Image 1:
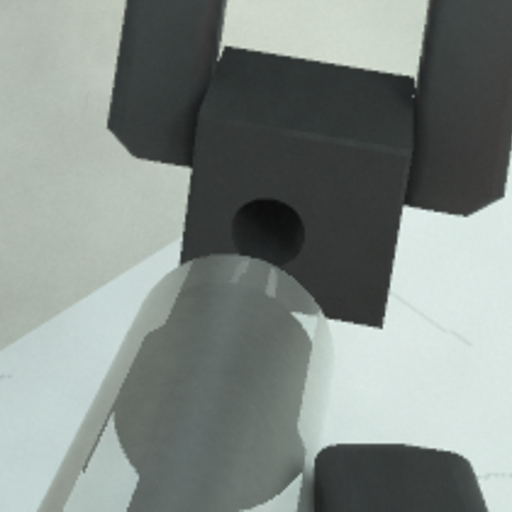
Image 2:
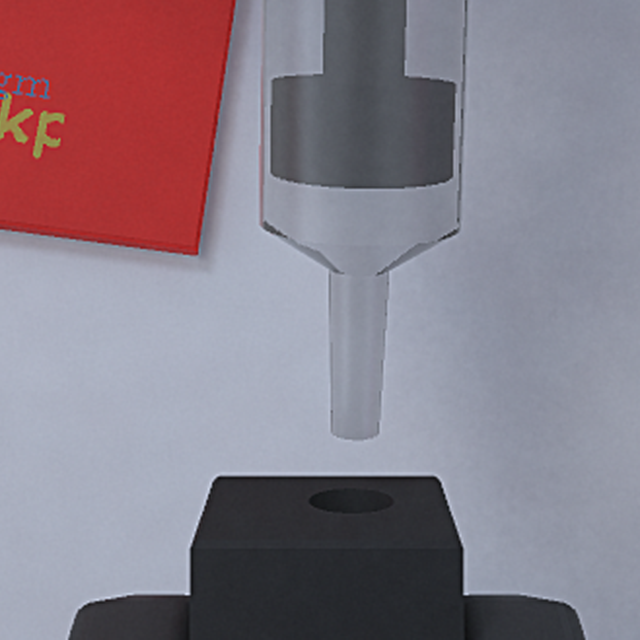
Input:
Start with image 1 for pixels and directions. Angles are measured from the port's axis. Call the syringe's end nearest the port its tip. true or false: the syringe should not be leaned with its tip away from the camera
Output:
true
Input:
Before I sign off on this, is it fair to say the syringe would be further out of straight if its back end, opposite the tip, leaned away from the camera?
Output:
No
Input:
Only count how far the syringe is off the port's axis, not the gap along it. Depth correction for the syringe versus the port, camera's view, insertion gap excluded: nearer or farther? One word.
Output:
nearer
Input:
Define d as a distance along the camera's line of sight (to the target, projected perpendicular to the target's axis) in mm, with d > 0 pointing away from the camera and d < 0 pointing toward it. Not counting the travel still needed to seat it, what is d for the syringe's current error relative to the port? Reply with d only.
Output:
1.9
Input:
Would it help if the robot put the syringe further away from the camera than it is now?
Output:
No
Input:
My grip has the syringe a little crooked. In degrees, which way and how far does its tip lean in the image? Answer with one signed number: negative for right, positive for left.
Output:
-2°
